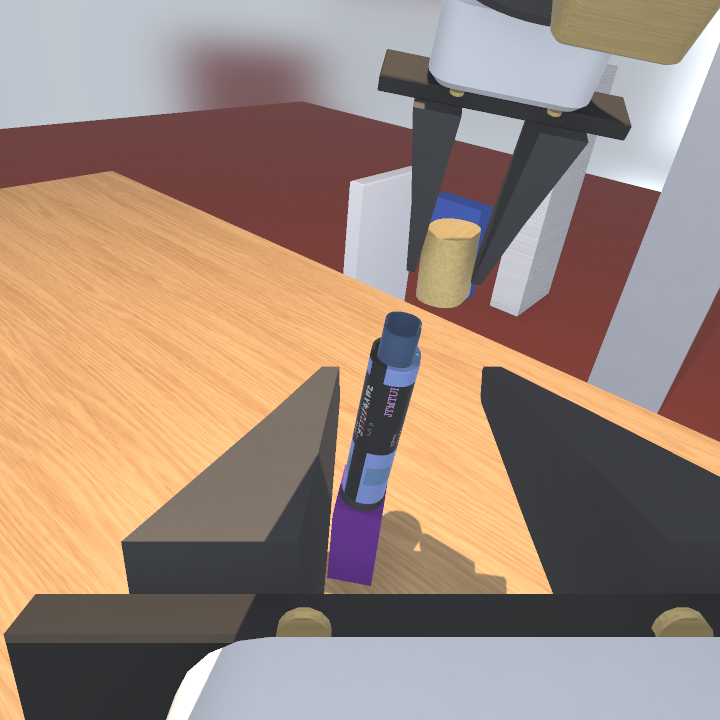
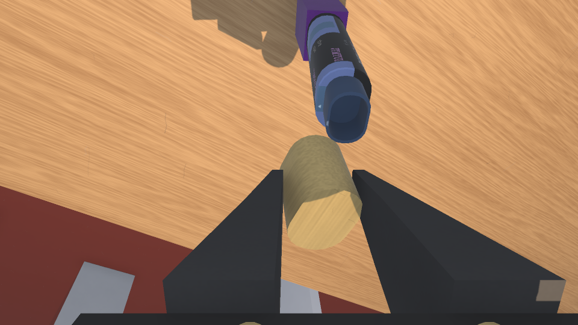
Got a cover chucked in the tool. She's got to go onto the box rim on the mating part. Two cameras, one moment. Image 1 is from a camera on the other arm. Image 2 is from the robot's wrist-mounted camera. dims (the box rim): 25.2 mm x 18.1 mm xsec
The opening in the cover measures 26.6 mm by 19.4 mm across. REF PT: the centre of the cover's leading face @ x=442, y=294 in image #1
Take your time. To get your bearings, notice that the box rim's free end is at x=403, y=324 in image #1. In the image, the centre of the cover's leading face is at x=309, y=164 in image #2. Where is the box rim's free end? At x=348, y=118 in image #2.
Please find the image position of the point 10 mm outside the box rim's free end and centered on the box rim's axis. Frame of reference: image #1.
x=407, y=306
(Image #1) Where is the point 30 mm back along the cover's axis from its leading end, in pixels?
x=451, y=236
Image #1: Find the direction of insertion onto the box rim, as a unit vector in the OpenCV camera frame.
[-0.17, 0.82, 0.55]
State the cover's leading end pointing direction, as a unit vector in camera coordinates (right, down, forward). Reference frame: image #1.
[-0.06, 0.84, 0.54]
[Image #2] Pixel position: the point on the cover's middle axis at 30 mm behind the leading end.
x=322, y=214
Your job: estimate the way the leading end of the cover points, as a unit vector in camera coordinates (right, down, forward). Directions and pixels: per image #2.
[-0.11, -0.60, 0.80]
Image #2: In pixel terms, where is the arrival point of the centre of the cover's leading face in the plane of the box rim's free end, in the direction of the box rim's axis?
x=308, y=148
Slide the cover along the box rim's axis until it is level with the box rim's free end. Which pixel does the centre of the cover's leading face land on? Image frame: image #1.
x=436, y=316
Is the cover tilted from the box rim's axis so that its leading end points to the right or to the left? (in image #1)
right
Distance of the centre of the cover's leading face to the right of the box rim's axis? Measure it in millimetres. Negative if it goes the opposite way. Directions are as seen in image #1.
15
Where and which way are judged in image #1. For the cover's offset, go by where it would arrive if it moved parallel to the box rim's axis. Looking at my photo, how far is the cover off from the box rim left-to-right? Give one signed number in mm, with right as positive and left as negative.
+15 mm
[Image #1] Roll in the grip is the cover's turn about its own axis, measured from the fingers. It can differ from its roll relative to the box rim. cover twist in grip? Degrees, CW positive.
+25°
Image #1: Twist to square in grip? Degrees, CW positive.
-25°
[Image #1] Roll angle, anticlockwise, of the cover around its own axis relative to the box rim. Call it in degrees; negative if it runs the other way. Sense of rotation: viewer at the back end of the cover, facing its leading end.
-22
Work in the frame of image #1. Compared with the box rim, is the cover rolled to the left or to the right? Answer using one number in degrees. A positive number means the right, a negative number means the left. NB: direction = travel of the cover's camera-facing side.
-22
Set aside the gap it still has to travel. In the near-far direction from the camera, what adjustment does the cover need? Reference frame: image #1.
Move it nearer the camera.
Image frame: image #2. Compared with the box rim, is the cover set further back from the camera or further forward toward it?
Further back
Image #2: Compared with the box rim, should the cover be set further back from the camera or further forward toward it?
Further forward
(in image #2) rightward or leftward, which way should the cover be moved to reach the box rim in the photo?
rightward
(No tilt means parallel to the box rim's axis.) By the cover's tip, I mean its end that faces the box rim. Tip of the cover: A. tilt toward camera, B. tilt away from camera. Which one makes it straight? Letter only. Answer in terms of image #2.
B
